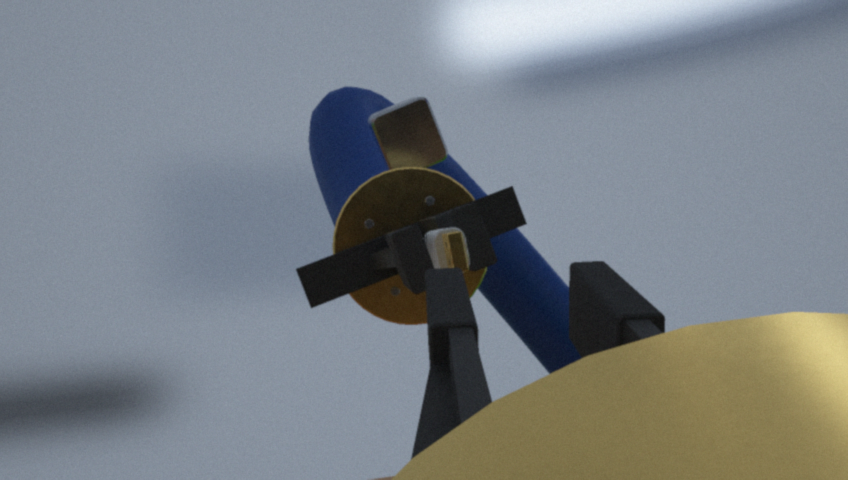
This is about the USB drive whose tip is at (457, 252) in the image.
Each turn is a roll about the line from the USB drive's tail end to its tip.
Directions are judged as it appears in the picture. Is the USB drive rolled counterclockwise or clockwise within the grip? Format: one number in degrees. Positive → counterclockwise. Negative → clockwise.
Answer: -10

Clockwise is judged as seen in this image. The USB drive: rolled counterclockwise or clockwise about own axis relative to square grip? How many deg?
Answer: 10° clockwise
